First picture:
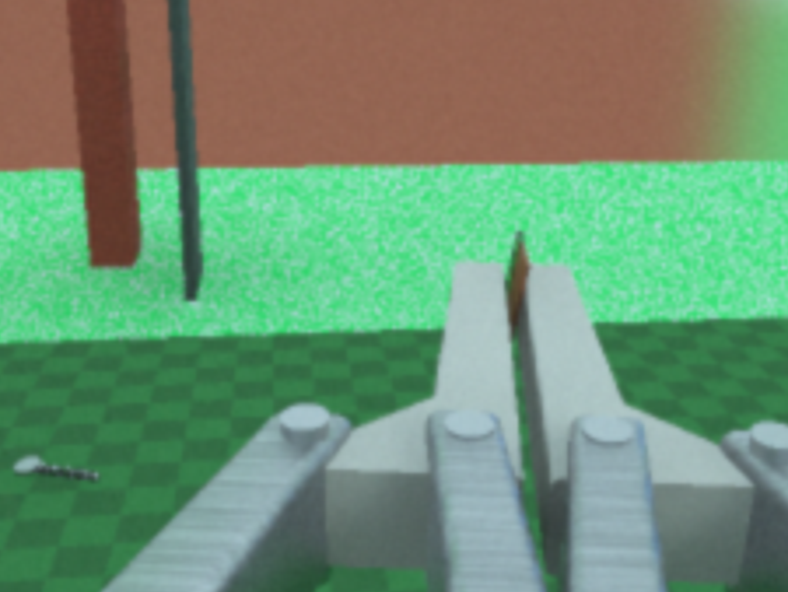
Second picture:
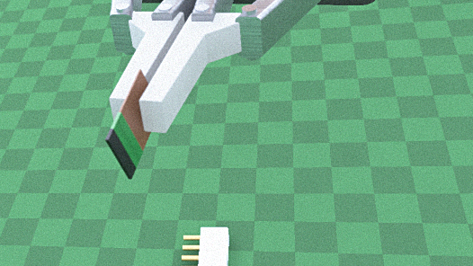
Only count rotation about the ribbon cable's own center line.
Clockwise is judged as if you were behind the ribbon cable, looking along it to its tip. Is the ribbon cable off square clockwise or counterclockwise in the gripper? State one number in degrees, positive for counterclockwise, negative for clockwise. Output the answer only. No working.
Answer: -10
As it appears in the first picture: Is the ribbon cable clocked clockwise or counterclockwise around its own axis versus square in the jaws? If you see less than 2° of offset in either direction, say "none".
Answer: clockwise
